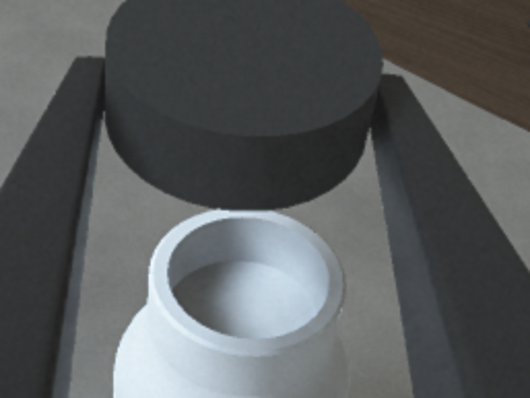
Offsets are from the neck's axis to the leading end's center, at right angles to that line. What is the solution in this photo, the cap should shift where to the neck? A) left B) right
B
